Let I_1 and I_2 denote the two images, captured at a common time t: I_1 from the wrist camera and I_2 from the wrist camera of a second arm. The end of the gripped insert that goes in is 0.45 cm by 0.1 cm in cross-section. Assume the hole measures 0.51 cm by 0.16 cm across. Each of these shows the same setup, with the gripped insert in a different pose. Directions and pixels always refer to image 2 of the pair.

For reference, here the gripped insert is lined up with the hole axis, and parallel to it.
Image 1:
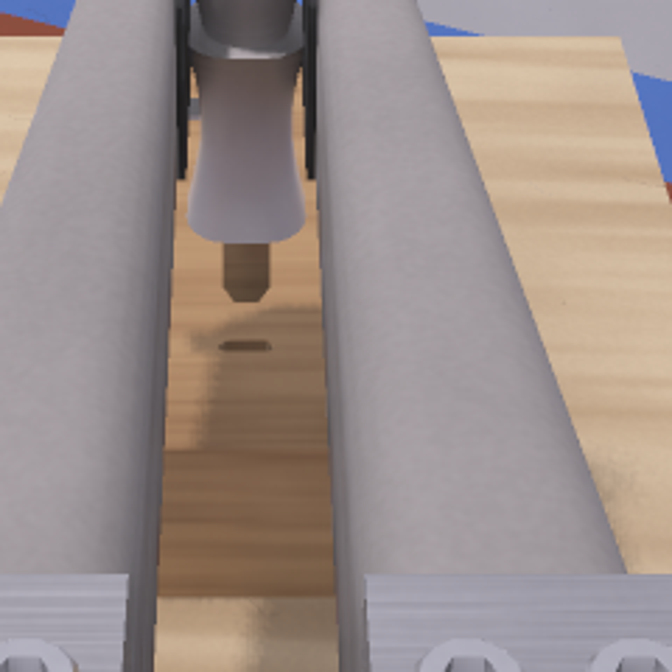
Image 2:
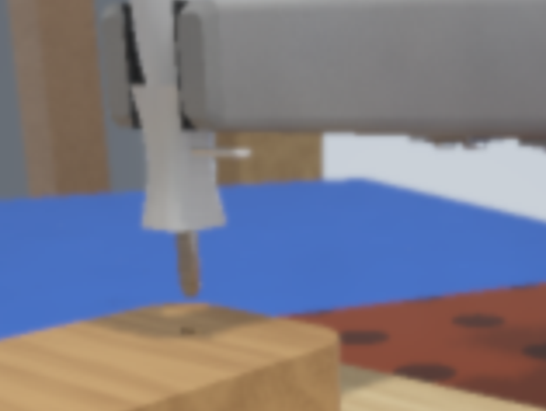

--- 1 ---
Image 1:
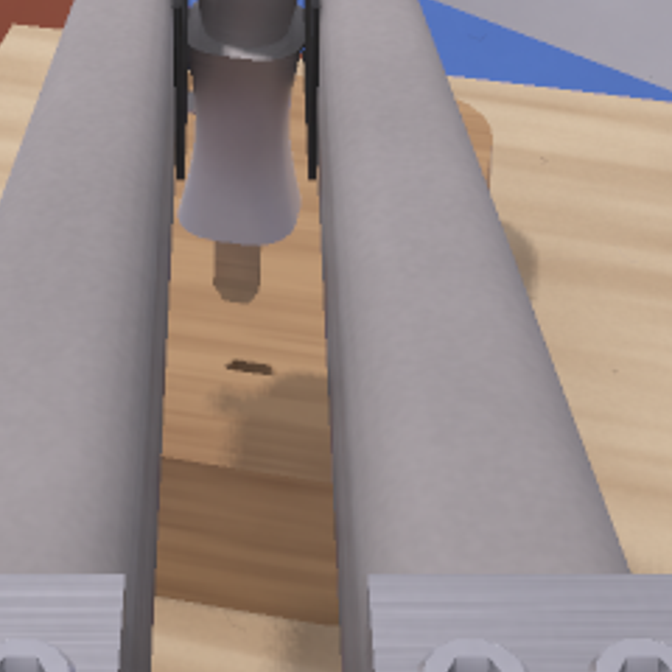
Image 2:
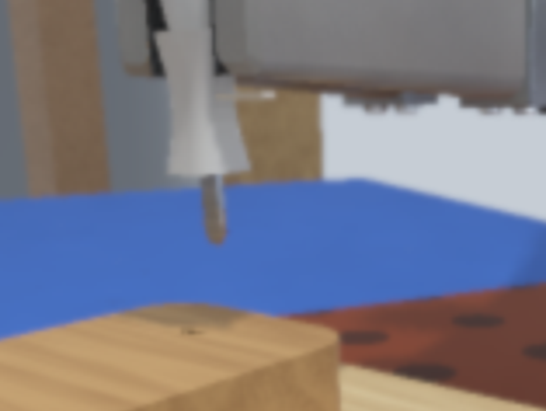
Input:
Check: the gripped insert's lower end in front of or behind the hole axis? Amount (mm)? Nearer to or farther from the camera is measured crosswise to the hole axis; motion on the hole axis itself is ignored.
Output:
3.3 mm behind
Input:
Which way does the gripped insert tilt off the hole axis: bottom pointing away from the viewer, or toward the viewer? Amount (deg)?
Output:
1° toward
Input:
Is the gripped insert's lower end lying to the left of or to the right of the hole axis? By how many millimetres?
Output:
4.5 mm right
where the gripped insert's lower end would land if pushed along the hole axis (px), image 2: [220, 324]
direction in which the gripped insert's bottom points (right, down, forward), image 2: [0.04, 0.97, 0.26]

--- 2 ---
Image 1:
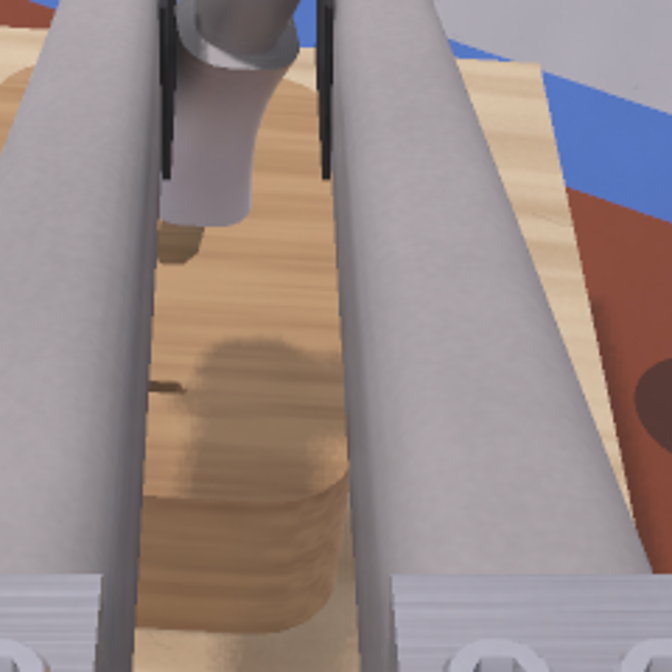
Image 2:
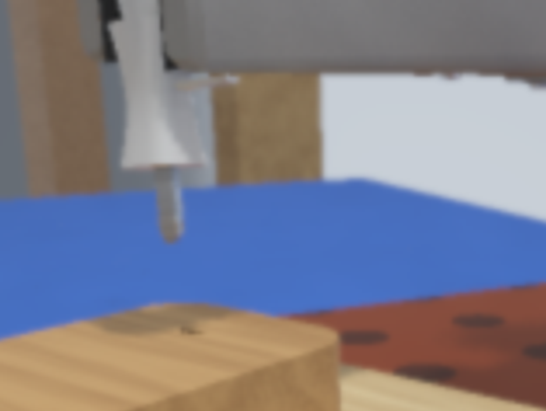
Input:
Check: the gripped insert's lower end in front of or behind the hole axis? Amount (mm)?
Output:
1.6 mm in front
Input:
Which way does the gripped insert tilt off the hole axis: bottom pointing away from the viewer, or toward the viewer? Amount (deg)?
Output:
9° toward
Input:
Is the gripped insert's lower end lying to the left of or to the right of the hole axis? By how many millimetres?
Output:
2.1 mm left
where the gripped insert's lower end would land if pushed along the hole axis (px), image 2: [178, 335]
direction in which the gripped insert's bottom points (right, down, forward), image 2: [0.06, 0.99, 0.11]
